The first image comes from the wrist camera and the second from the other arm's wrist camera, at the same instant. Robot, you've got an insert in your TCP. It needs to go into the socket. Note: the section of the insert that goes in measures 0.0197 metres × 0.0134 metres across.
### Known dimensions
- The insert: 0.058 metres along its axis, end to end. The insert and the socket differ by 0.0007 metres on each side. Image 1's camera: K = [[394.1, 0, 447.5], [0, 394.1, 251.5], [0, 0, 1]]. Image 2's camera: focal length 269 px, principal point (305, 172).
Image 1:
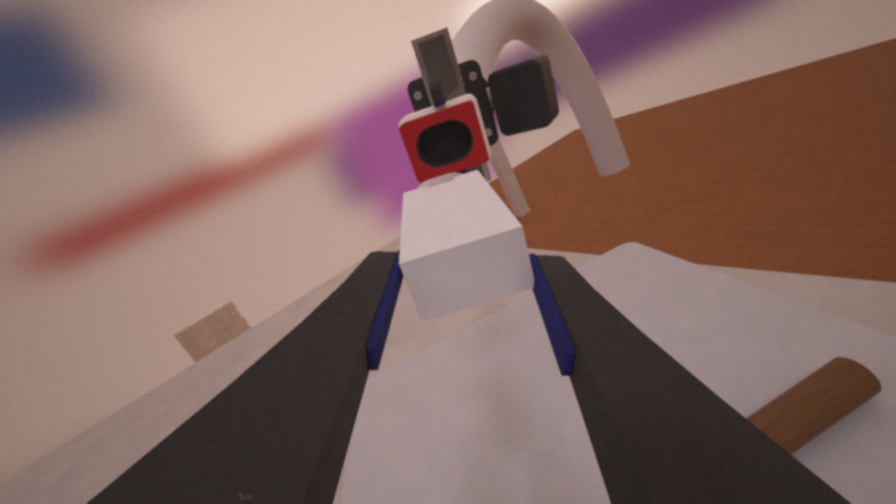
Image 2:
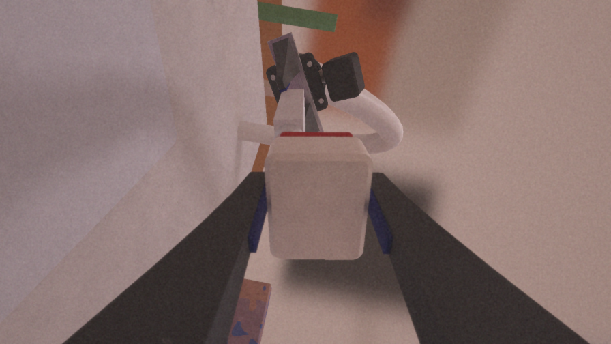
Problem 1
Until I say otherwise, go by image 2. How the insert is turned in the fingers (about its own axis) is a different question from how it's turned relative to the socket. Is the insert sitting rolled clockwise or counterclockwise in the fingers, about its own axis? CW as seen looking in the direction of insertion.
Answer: counterclockwise
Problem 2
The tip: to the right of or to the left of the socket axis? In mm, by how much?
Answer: 10.8 mm left
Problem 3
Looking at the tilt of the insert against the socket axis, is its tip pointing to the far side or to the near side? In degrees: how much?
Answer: 7° to the far side
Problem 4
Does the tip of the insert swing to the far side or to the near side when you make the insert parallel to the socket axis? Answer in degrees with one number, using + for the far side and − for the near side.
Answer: -7
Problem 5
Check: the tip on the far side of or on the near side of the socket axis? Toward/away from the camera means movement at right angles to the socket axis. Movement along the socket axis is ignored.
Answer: far side
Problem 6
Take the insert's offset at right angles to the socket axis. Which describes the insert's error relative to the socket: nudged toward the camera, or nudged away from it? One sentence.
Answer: It's nudged away from the camera.
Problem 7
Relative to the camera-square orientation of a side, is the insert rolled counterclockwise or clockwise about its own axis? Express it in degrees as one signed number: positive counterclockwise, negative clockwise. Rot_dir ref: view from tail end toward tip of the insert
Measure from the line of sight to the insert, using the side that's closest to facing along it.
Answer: -10
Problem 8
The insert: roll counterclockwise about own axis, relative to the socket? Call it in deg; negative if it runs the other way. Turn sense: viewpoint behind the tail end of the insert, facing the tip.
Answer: -2
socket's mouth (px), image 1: (444, 144)
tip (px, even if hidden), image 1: (444, 195)
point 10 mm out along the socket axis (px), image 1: (443, 148)
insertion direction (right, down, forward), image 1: [0.03, -0.42, 0.91]
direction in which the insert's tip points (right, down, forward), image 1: [-0.09, -0.39, 0.92]
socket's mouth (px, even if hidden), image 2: (315, 174)
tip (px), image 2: (288, 150)
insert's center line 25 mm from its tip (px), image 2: (291, 128)
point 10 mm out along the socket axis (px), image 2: (315, 162)
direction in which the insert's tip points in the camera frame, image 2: [0.00, 0.52, -0.85]
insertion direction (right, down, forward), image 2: [-0.01, 0.42, -0.91]
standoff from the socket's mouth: 29.6 mm
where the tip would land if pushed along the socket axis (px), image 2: (282, 181)
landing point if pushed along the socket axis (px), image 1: (447, 173)
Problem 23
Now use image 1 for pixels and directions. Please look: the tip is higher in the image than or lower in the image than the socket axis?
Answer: lower
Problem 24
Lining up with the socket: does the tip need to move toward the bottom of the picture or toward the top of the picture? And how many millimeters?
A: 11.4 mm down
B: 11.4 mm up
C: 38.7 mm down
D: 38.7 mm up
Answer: B
